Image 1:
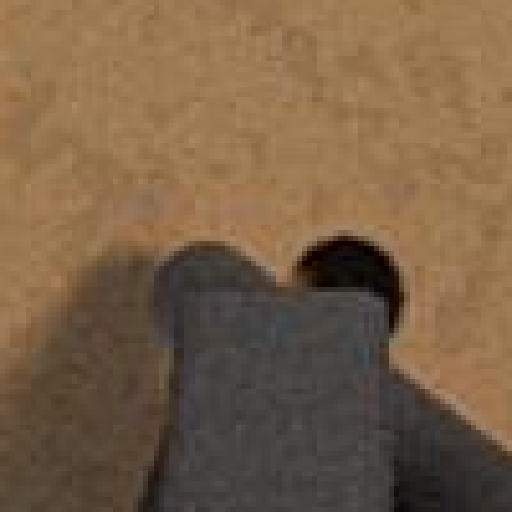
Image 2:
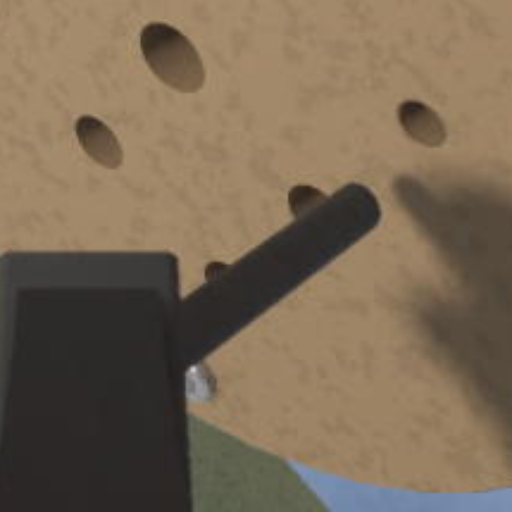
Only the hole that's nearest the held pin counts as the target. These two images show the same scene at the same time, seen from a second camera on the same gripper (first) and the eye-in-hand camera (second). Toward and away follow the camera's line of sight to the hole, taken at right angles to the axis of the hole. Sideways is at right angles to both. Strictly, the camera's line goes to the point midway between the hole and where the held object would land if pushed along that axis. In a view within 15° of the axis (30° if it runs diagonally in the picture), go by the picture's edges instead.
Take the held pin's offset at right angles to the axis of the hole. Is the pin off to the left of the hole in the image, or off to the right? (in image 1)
It's off to the left.
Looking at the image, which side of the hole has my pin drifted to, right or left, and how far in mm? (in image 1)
Left, 5 mm
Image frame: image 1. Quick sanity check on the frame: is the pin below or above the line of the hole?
Above
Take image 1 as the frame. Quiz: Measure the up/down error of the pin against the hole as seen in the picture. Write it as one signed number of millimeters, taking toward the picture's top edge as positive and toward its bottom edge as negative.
+1 mm
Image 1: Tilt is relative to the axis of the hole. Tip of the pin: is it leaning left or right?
Left.
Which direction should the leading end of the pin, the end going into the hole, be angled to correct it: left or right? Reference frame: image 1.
right
